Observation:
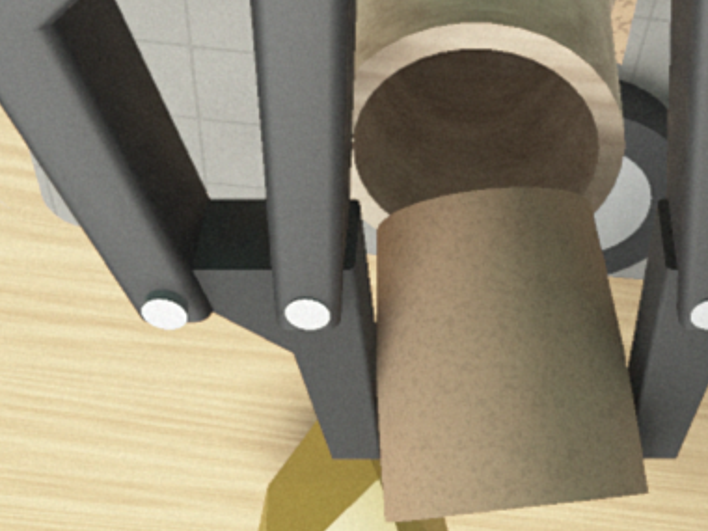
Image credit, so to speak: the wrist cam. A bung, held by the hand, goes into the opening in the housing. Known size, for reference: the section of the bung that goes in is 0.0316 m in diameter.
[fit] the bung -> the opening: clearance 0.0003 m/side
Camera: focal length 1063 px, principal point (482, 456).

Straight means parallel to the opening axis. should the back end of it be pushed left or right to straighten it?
left

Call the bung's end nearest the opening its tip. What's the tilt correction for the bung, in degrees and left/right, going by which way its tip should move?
6° right

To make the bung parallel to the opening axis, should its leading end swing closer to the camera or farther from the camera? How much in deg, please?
31° farther

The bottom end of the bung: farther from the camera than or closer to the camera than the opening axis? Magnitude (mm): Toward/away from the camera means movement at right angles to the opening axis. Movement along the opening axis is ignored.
2.8 mm farther
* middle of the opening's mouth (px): (475, 155)
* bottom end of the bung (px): (484, 221)
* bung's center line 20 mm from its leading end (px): (501, 375)
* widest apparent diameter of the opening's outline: 246 px
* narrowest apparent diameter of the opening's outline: 195 px
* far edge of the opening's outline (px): (476, 244)
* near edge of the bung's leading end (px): (492, 188)
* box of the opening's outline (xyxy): [353, 48, 599, 244]
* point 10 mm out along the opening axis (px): (475, 209)
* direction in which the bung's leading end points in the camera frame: [-0.11, -0.99, 0.05]
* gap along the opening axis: 9.3 mm
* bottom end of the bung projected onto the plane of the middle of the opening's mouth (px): (484, 172)
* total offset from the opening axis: 3.0 mm
